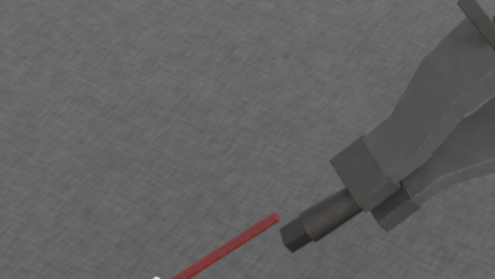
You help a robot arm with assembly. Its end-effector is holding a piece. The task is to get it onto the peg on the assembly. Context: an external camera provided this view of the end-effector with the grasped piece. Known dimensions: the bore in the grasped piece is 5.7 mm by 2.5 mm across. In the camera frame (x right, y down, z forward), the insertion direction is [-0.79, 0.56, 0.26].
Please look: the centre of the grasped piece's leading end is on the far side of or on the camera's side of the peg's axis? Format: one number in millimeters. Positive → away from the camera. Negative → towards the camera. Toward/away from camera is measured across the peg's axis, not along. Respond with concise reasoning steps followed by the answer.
Leading end at [285, 241], peg at [278, 215]
Gap along the axis ≈ 0.2 mm
Pushed straight on, it lands at [285, 241]
Its miss has a component of 7.9 px towards the camera
Scale that way ≈ 0.68 px/mm
Offset = 7.9 / 0.68 = 11.6 mm
Answer: -11.6
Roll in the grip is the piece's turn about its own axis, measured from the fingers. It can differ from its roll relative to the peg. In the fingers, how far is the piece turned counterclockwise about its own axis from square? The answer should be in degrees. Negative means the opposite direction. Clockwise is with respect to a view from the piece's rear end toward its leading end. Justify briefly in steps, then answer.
Across its leading end, its midline runs from [281, 236] to [290, 245]
Square in the fingers, that would run from [281, 238] to [289, 244]
So it's rolled about 12° clockwise
Answer: -12
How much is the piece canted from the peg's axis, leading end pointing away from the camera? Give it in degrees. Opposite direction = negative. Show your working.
Leading end at [285, 241]
30 mm back along its center line: [348, 202]
If it were straight, that would be at [348, 201]
The difference has a component of 0.2 px away from the camera
At about 0.58 px/mm, that's 0.2 / 0.58 = 0.3 mm
Its rear end leans asin(0.3 / 30) = 1° that way, so its leading end points towards the camera
Answer: -1
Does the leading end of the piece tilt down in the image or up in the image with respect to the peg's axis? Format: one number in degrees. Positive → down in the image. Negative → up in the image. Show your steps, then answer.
Leading end at [285, 241]
30 mm back along its center line: [348, 202]
If it were straight, that would be at [348, 201]
The difference has a component of 1.1 px down in the image
At about 2.61 px/mm, that's 1.1 / 2.61 = 0.4 mm
Its rear end leans asin(0.4 / 30) = 1° that way, so its leading end points up in the image
Answer: -1
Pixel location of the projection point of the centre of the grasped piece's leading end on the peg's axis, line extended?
[278, 215]
